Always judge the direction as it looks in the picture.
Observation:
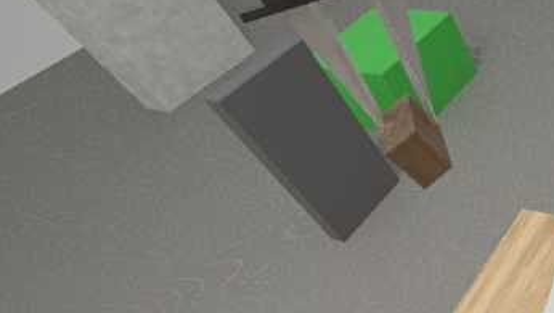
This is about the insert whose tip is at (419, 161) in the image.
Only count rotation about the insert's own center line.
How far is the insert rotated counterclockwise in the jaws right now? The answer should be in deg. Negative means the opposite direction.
18

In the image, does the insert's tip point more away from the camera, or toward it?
Toward

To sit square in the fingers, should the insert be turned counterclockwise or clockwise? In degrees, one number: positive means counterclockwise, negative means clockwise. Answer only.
-18
